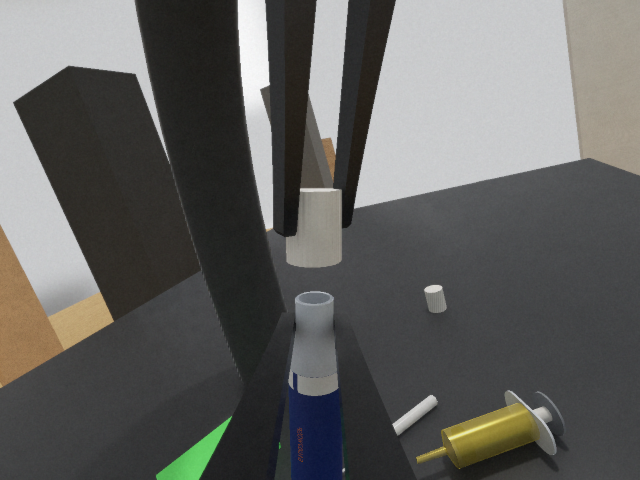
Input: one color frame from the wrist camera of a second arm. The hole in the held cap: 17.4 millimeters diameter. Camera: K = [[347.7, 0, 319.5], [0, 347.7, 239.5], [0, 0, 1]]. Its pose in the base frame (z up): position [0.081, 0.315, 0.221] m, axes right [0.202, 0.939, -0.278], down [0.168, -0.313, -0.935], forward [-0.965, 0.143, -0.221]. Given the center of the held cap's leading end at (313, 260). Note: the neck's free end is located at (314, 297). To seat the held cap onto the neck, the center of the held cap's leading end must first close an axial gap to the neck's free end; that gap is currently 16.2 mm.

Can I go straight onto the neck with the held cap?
Yes. It's lined up and straight, so push it straight on.
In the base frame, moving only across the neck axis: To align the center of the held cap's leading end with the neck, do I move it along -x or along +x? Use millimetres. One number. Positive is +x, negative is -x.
0.0
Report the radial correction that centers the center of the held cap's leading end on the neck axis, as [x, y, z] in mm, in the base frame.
[0.0, 0.0, 0.0]
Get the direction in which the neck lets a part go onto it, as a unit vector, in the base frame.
[-0.03, -0.27, -0.96]
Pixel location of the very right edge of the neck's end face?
(333, 297)
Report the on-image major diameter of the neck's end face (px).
38 px
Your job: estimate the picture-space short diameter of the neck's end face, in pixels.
14 px
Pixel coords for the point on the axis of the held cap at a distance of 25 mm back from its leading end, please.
(313, 198)
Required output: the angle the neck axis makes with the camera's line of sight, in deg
69°
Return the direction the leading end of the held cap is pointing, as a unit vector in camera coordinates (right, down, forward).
[0.01, 0.98, 0.20]
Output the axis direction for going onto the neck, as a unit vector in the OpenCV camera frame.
[0.01, 0.98, 0.20]
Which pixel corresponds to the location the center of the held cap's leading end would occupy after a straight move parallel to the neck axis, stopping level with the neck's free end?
(314, 297)
